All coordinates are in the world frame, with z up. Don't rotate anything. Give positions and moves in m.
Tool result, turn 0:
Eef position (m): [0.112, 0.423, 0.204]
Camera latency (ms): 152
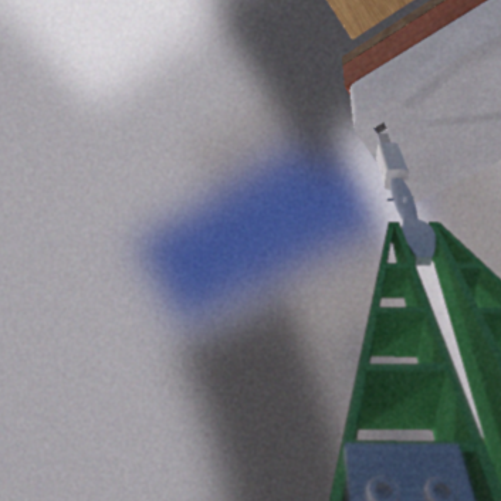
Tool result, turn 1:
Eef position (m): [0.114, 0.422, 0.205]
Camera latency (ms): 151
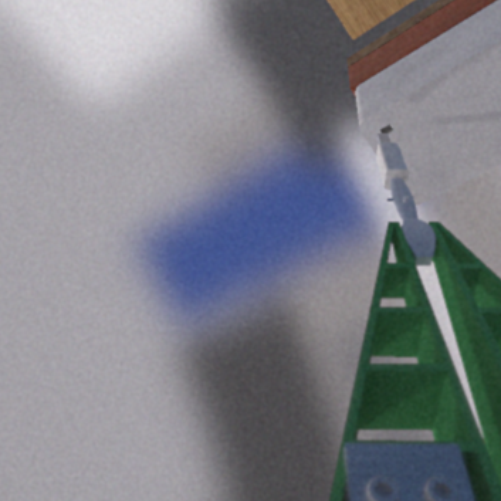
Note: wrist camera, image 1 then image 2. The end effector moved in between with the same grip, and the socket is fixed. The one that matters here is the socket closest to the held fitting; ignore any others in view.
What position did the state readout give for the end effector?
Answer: [0.114, 0.422, 0.205]

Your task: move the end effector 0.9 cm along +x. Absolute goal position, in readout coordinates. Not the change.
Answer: [0.123, 0.422, 0.205]
